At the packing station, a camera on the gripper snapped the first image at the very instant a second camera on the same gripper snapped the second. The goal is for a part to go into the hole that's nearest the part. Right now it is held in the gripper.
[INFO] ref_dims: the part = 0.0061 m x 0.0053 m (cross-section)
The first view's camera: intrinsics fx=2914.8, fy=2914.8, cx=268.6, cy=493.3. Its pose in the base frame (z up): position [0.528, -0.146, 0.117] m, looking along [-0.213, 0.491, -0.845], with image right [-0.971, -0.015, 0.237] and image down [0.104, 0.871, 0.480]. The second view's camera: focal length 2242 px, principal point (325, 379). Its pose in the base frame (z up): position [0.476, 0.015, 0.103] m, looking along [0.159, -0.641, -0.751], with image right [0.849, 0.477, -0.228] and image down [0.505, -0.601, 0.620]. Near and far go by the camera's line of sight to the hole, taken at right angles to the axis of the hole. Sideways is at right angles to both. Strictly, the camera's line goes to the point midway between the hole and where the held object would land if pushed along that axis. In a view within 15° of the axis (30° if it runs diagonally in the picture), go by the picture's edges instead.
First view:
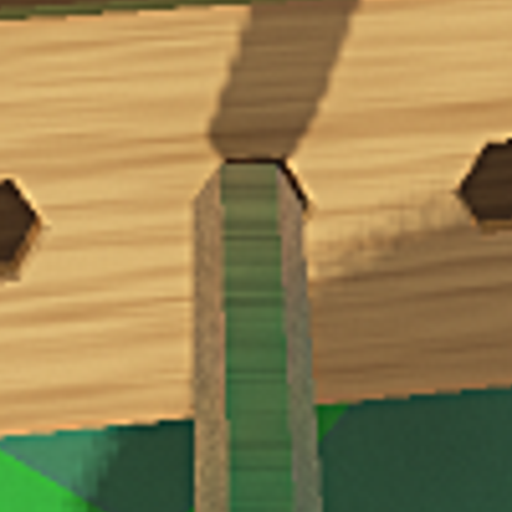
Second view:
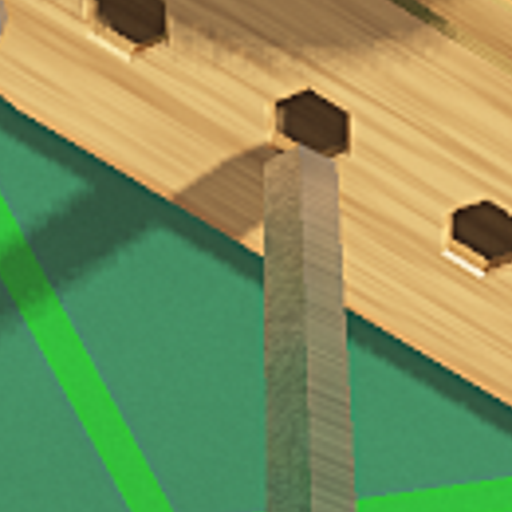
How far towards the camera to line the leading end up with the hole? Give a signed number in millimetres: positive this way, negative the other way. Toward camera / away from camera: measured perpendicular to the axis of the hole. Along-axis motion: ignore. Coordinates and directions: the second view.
2
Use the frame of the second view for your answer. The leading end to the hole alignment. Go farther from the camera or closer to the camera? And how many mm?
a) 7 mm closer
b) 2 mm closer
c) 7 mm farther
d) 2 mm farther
b
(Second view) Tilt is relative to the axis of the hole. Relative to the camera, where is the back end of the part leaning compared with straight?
Toward the camera
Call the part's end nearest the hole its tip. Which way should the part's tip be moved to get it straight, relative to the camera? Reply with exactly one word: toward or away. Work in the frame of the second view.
toward
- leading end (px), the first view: (246, 200)
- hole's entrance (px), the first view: (255, 209)
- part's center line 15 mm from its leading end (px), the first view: (252, 357)
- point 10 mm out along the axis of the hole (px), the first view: (298, 283)
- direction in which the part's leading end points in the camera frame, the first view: [-0.03, -0.61, 0.79]
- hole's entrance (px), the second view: (307, 130)
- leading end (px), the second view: (300, 177)
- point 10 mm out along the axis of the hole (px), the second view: (274, 207)
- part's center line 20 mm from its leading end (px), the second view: (305, 343)
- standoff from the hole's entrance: 3 mm
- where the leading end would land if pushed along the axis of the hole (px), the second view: (309, 156)
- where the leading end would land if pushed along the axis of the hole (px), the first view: (235, 180)
